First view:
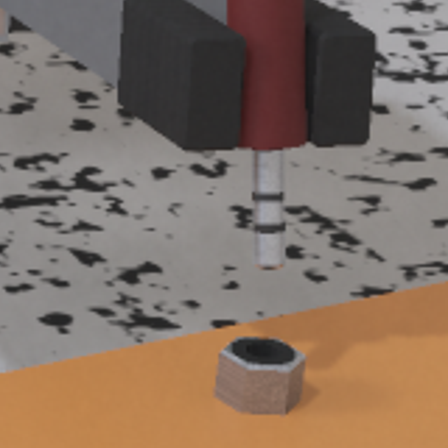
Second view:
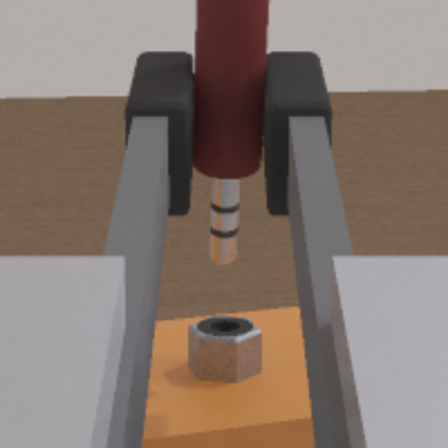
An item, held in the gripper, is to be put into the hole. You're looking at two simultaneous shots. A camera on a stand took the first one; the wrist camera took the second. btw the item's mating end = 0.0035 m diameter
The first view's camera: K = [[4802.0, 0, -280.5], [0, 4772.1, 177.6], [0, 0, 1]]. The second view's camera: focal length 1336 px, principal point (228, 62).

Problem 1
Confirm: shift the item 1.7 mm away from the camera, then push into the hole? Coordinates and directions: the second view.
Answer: Not yet. Tilt the item's top 15° away from the camera, pivoting on its tip. Then make that move, and slide it straight in.
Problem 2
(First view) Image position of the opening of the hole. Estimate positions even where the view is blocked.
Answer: (263, 351)
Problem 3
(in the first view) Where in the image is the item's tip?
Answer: (269, 267)
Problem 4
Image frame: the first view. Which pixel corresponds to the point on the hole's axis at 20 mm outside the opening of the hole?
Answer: (283, 187)
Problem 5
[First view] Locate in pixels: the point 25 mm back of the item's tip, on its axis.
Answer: (266, 46)
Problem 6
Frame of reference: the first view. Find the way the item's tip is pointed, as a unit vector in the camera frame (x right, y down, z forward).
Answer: [0.03, 0.99, 0.14]
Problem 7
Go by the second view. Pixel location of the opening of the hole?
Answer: (225, 326)
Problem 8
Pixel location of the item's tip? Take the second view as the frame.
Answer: (222, 259)
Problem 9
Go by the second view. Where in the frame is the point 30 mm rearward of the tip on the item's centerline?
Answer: (231, 43)
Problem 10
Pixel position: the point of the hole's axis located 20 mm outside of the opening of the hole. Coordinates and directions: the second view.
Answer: (225, 176)
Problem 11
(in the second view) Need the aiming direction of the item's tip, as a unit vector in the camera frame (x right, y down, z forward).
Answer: [-0.03, 0.91, 0.41]
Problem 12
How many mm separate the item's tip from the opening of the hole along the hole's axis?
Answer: 9.5 mm
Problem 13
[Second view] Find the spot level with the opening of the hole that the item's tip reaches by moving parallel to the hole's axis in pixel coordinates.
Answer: (223, 330)
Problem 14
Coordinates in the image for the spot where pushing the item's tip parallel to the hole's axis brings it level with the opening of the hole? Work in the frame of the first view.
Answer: (260, 345)
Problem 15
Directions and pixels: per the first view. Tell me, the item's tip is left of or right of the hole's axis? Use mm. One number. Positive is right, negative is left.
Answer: -0.4
